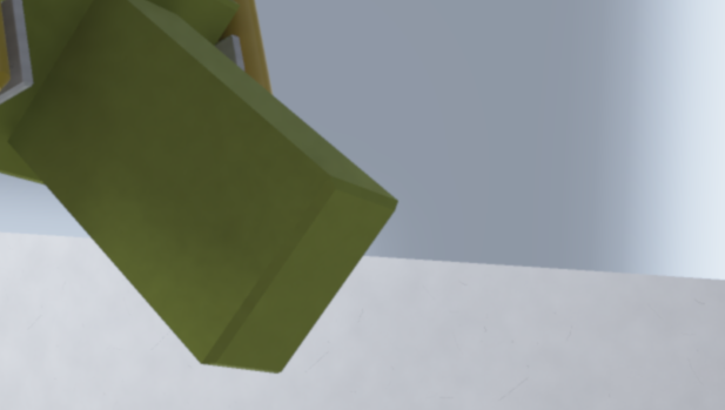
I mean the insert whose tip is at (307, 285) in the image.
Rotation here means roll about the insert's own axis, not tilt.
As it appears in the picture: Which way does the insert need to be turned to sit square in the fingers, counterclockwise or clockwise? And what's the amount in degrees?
11 deg counterclockwise
